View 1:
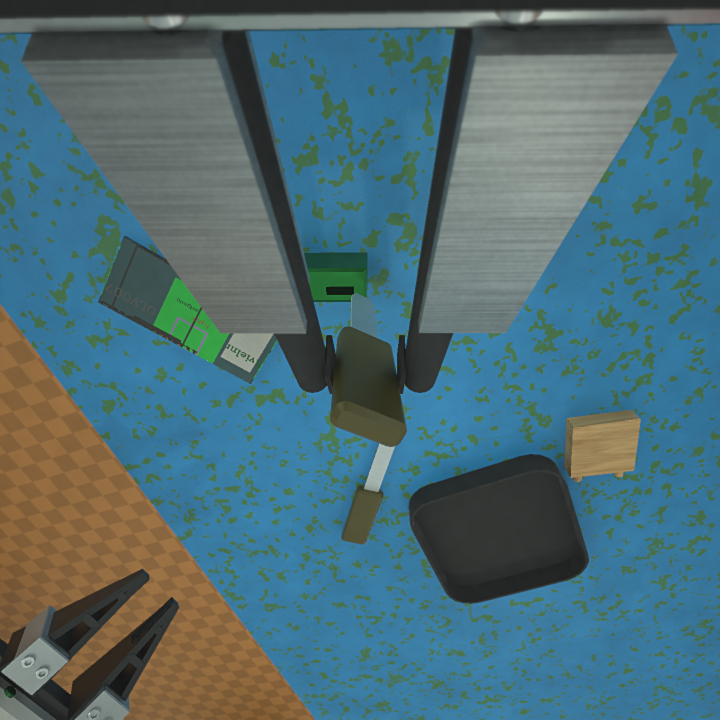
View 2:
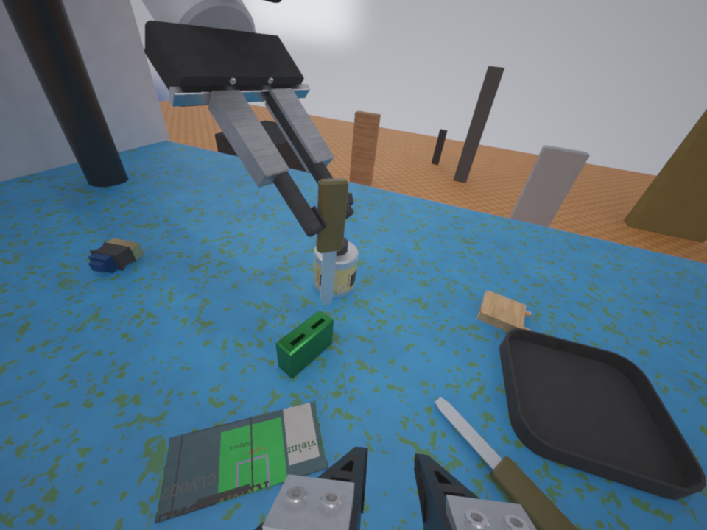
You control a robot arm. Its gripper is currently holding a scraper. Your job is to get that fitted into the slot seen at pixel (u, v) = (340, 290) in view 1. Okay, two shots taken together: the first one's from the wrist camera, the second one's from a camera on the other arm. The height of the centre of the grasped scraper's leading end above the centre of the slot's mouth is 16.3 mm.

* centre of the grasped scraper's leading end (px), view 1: x=362, y=296
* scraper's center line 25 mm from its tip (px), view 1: x=363, y=311
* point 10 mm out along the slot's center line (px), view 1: x=338, y=296
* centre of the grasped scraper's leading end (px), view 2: x=326, y=304
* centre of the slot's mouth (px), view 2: x=317, y=323
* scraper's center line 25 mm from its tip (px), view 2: x=327, y=285
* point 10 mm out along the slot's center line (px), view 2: x=317, y=317
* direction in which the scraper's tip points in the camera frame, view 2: [-0.10, 0.82, 0.57]
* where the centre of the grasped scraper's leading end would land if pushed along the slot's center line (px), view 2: x=325, y=315
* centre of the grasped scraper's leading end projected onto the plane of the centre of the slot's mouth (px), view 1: x=363, y=287
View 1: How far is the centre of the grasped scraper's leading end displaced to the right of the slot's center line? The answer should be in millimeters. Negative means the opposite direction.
13.1
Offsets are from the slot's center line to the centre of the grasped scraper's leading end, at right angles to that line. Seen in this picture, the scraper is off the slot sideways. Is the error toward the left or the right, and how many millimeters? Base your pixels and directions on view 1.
Toward the right, 13.1 mm
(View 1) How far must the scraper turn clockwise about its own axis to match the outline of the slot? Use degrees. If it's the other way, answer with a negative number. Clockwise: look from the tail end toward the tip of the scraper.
-26
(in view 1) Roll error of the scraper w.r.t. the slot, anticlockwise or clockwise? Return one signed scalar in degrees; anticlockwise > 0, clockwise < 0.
-26
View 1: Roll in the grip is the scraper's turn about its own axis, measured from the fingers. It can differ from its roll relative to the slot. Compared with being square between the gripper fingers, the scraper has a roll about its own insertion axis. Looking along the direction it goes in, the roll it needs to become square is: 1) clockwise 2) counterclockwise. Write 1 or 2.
2
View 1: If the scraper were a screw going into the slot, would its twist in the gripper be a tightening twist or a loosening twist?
It would be a tightening twist of 26 degrees.
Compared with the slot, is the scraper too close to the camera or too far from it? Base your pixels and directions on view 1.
Too close
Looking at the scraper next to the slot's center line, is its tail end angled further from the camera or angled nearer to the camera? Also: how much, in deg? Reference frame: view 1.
1 degree nearer
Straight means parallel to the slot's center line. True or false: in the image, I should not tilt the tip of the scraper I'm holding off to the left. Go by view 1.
True
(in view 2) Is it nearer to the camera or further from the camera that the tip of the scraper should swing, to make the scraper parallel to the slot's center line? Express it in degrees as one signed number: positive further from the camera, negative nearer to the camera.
2
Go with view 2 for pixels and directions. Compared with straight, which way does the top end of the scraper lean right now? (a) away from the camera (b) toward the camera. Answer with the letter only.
a
